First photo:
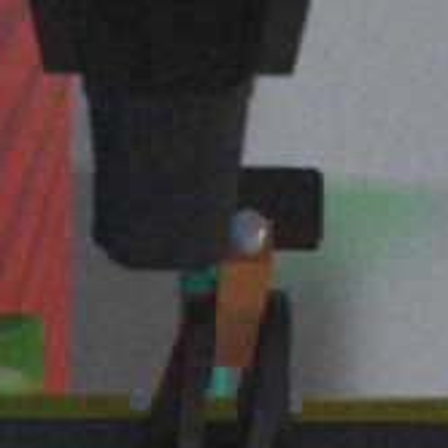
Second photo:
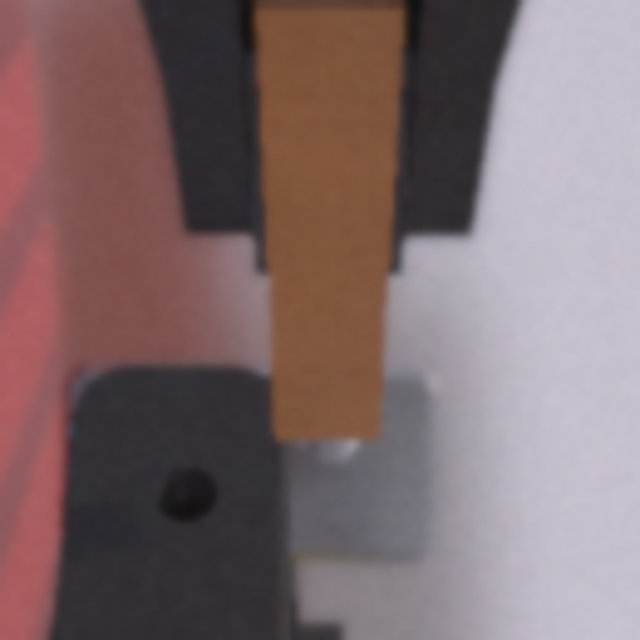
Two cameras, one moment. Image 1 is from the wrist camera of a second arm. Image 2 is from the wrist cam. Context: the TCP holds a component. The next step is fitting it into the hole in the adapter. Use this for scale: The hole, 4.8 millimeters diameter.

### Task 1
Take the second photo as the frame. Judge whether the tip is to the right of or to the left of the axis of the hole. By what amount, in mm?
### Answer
10.6 mm right
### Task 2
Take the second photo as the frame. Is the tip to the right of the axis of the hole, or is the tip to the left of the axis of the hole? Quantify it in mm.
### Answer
10.6 mm right
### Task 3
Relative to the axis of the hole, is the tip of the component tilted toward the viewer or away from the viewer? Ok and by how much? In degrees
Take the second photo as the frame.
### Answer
0°
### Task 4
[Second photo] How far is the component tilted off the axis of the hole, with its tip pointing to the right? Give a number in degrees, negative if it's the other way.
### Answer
0
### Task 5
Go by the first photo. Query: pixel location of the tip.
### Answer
(249, 223)
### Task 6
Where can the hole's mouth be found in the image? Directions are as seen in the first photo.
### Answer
(173, 190)
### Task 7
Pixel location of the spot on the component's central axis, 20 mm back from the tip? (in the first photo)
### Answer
(239, 286)
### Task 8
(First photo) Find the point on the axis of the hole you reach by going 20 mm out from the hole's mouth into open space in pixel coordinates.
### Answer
(172, 260)
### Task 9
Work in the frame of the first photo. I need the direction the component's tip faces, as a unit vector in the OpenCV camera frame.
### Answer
[0.01, -0.55, -0.83]
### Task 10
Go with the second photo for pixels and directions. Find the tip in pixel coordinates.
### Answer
(327, 437)
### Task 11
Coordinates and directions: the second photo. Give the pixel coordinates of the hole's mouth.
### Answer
(186, 494)
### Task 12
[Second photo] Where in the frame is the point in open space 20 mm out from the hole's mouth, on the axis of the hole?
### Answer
(166, 344)
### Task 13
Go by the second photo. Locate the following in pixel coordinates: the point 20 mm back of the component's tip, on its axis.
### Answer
(328, 270)
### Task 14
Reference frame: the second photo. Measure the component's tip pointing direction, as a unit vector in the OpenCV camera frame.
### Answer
[-0.02, 0.54, 0.84]
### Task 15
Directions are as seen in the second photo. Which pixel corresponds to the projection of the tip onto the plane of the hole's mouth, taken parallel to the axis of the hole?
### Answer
(327, 489)
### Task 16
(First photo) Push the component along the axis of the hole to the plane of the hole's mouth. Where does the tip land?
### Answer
(254, 194)
